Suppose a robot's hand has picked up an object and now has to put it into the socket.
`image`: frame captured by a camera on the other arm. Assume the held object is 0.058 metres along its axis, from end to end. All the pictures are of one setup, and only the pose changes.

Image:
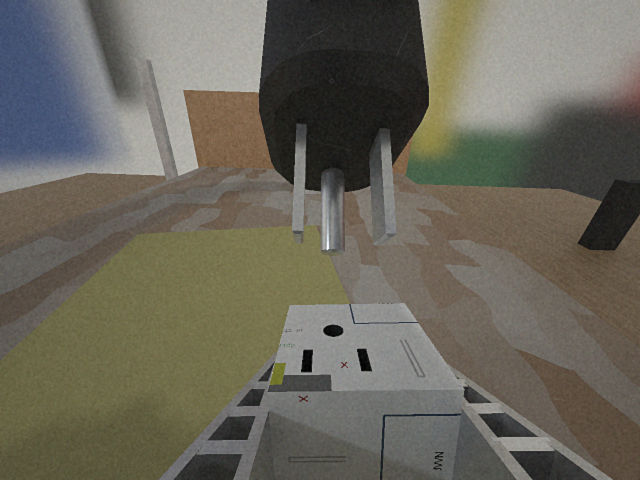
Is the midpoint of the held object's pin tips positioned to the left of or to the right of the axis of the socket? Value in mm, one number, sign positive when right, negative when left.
1
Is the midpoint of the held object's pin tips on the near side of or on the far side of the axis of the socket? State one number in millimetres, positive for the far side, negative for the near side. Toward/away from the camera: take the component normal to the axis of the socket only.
-12
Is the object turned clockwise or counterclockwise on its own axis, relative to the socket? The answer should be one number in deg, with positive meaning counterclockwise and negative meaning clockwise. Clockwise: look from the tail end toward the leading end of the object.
4
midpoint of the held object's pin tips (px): (336, 247)
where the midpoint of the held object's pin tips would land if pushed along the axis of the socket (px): (337, 386)

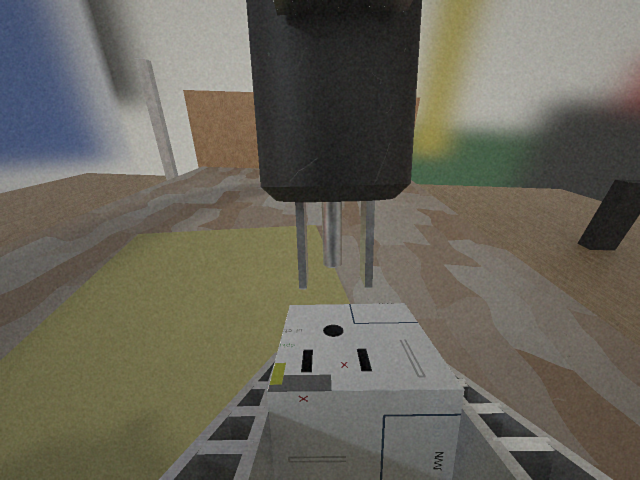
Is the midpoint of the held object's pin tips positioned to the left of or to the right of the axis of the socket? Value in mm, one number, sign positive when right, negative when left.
0
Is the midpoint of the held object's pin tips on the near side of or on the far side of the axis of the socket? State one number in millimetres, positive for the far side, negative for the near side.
0
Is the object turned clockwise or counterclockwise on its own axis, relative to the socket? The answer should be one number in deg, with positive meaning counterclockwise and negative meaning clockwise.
0
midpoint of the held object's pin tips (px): (333, 274)
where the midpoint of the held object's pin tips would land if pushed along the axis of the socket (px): (334, 344)

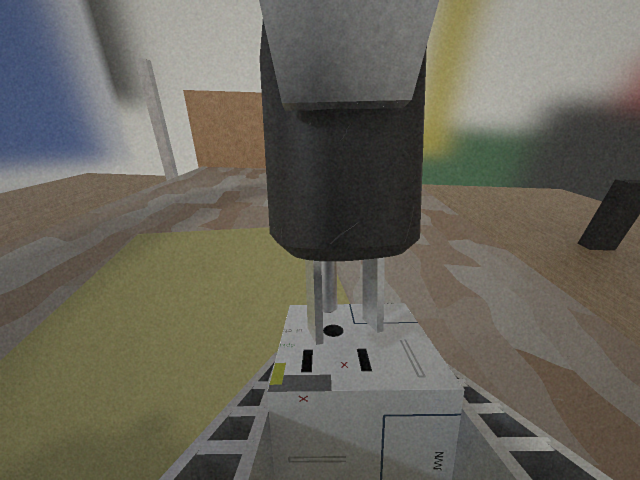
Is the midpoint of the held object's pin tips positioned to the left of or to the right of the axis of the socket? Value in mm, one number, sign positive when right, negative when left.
0
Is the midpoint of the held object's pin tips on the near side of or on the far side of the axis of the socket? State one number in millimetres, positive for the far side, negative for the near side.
-3
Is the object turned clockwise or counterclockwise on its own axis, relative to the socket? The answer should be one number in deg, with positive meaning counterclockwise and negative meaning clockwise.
17
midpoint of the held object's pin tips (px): (336, 320)
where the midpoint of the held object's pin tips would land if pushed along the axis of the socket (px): (336, 352)

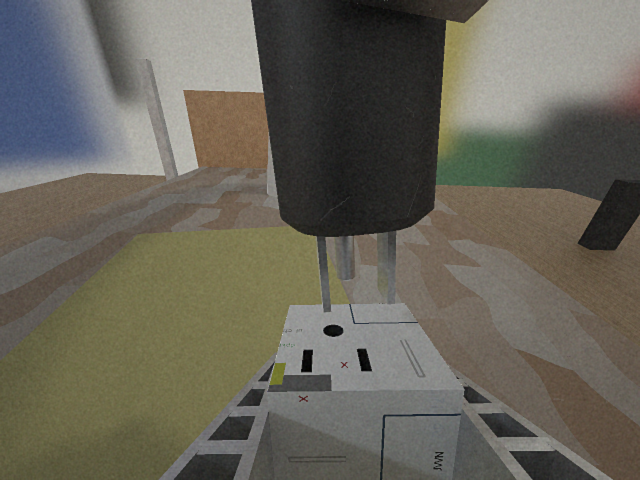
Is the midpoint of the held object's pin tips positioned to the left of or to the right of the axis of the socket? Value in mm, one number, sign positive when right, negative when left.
4
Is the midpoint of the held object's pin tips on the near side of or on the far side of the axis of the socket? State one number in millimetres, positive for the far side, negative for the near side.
0
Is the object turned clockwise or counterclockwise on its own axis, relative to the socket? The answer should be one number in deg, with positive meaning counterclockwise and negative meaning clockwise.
5
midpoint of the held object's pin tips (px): (350, 288)
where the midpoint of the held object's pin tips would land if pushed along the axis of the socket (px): (350, 345)
